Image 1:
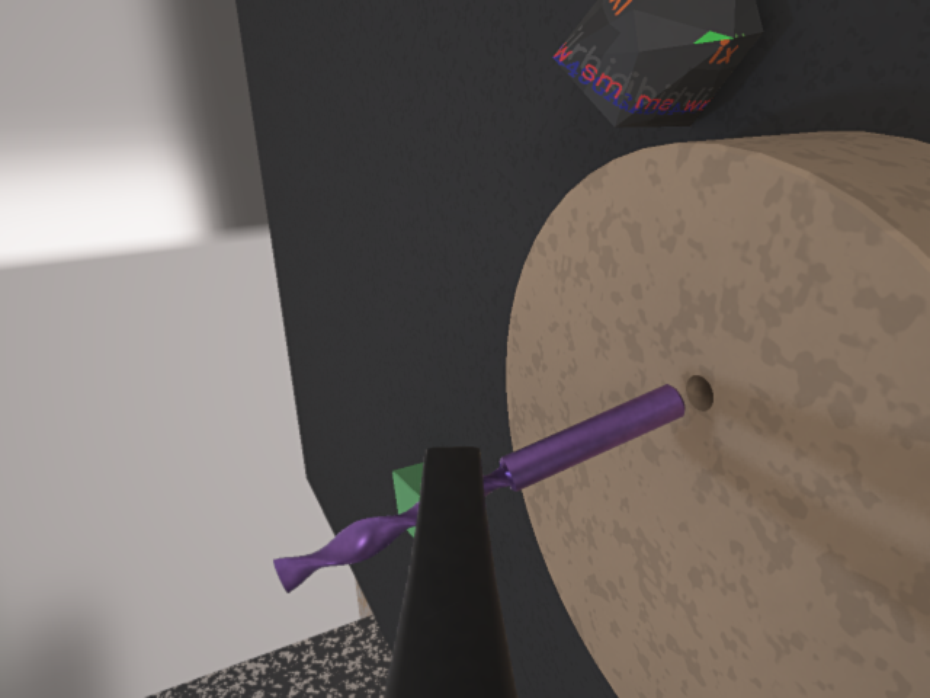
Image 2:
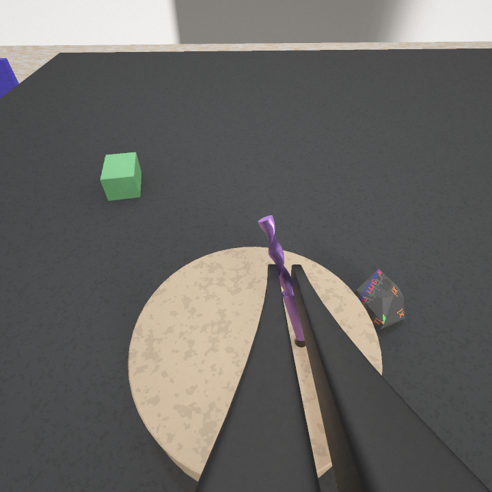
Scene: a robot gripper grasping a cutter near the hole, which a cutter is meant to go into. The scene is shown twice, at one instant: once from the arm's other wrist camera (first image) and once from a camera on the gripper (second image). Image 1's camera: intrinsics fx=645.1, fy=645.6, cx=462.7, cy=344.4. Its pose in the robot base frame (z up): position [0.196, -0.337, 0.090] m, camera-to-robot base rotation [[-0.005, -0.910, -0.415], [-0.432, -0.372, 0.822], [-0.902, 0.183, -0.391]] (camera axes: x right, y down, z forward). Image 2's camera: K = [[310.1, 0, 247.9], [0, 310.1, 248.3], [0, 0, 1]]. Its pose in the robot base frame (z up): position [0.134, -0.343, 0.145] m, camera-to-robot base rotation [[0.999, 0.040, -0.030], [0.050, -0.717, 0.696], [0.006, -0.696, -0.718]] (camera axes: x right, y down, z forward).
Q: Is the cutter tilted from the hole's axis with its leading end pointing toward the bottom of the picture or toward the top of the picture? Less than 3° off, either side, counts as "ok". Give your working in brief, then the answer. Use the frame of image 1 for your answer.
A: Leading end at (677, 399)
50 mm back along its center line: (326, 555)
If it were straight, that would be at (304, 503)
The difference has a component of 62.7 px toward the bottom of the picture
At about 8.92 px/mm, that's 62.7 / 8.92 = 7.0 mm
Its back end leans asin(7.0 / 50) = 8° that way, so its leading end points toward the top of the picture
Answer: Up
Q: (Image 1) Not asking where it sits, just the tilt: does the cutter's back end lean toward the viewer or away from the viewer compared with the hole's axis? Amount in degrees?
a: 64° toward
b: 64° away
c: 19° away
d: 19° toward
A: c
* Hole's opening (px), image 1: (699, 393)
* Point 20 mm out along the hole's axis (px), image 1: (577, 427)
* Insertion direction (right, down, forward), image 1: [0.90, -0.18, 0.39]
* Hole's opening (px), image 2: (300, 341)
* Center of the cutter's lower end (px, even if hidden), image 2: (302, 336)
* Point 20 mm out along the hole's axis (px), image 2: (307, 315)
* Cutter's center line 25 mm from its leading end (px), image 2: (288, 292)
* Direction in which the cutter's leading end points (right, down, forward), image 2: [0.29, 0.79, 0.55]
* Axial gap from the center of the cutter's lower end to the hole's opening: 3.9 mm
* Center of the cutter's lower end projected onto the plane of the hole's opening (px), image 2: (300, 341)
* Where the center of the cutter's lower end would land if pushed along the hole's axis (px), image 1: (699, 392)
